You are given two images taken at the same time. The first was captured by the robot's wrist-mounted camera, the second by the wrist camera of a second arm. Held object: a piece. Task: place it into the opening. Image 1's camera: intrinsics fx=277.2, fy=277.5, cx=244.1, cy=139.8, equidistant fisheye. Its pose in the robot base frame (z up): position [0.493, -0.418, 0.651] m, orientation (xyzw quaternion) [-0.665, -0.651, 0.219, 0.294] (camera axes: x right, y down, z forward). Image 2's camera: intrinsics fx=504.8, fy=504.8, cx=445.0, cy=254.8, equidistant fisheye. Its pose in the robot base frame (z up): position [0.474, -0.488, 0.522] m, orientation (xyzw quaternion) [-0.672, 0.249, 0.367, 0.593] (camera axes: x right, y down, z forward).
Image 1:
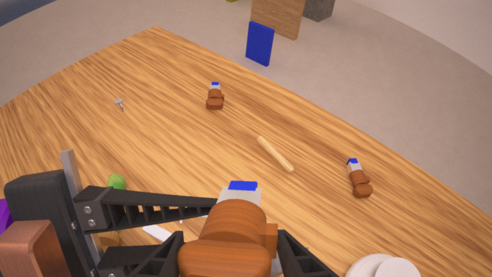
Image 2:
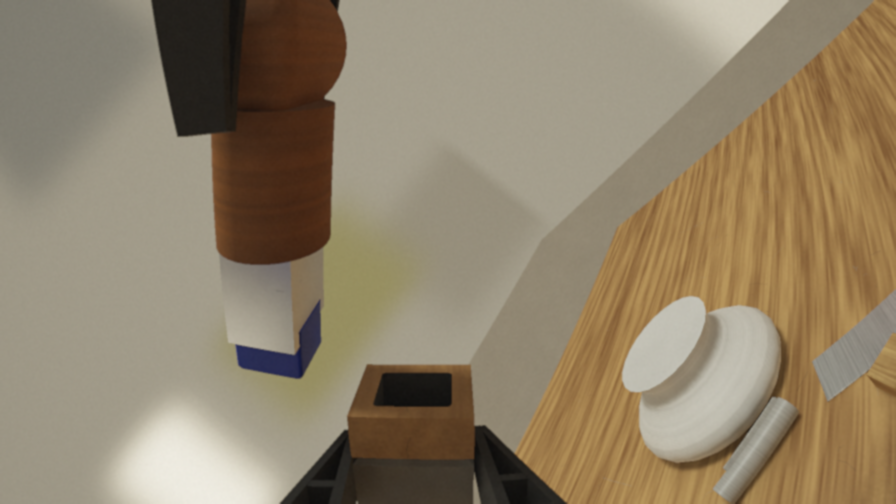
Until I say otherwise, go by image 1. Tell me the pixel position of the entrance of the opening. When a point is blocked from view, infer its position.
(237, 235)

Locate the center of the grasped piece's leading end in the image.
(244, 192)

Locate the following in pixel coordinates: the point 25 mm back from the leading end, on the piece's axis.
(237, 219)

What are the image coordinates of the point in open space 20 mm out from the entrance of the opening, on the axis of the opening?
(239, 255)

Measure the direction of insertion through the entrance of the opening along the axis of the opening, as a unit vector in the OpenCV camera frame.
[-0.06, -0.16, 0.99]

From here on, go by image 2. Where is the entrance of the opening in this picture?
(414, 388)

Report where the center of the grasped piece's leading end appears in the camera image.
(280, 355)

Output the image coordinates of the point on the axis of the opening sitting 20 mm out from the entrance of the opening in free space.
(410, 283)

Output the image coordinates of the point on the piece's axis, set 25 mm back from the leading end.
(274, 235)

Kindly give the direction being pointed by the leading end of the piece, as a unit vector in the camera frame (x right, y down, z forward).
[-0.10, 0.92, 0.38]

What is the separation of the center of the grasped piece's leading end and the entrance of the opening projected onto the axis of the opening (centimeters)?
0.41

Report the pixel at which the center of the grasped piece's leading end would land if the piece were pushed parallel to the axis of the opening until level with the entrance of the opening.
(283, 374)

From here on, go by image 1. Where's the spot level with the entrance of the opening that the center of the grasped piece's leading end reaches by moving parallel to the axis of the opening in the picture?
(243, 189)

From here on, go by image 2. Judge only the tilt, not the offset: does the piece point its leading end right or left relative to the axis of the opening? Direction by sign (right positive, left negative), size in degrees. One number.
-4

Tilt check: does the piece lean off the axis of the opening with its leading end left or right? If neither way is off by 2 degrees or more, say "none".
Left

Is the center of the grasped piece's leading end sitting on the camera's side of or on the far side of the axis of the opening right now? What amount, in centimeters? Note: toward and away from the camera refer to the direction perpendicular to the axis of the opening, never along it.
1.08 cm to the far side

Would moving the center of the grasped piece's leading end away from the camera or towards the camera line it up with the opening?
Towards

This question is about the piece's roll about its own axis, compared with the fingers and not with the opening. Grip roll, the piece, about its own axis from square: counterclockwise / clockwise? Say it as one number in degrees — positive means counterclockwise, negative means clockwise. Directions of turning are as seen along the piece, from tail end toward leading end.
1

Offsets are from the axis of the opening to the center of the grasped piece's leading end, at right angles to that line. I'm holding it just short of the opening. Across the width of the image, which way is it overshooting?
To the left.

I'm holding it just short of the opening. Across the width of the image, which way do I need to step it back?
To the right.

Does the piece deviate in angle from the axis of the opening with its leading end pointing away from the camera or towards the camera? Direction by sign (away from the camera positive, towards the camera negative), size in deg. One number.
11

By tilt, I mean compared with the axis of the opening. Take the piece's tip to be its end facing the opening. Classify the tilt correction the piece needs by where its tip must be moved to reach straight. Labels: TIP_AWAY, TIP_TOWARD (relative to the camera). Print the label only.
TIP_TOWARD

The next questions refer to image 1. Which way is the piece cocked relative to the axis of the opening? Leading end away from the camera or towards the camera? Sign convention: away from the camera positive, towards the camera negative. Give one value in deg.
-6

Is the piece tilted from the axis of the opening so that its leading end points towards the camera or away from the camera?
Towards
